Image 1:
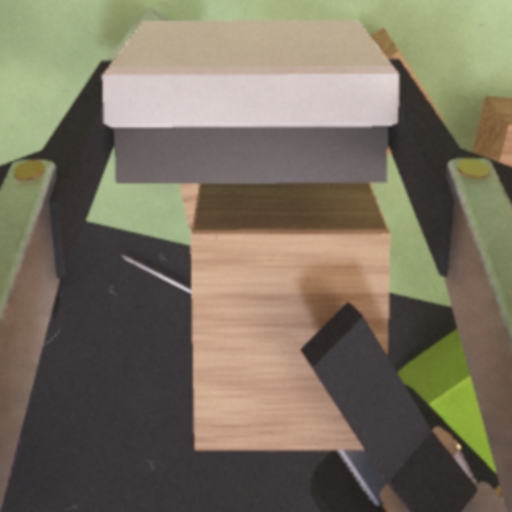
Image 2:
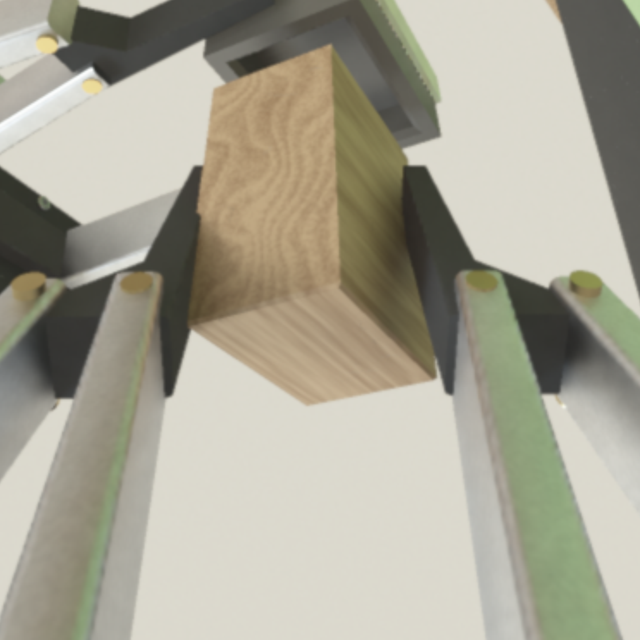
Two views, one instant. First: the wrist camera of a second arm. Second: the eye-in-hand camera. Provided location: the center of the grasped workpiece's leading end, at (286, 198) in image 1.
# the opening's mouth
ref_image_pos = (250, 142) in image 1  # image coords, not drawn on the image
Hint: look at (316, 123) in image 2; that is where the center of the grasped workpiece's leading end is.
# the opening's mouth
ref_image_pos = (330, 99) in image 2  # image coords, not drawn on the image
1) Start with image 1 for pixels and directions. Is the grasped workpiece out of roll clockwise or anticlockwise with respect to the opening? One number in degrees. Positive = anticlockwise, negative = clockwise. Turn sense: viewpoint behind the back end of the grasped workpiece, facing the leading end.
0

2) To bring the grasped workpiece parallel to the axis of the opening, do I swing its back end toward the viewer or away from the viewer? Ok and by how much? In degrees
0 deg

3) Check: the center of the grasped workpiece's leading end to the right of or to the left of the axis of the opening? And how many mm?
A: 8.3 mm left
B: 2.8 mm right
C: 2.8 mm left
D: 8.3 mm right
D

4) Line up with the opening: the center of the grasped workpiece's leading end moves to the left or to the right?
Left

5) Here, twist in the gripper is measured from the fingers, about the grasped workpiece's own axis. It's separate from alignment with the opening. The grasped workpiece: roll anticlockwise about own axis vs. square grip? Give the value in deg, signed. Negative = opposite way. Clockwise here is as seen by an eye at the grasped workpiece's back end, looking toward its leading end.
27
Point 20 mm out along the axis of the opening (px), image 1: (251, 223)
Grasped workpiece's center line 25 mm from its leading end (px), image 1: (286, 297)
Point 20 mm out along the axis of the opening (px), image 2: (332, 165)
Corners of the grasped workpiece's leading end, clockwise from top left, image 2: (217, 87), (329, 45), (404, 155), (306, 185)
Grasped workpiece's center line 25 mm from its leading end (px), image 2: (318, 218)
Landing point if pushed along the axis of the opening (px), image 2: (315, 79)
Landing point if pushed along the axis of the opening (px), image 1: (286, 141)
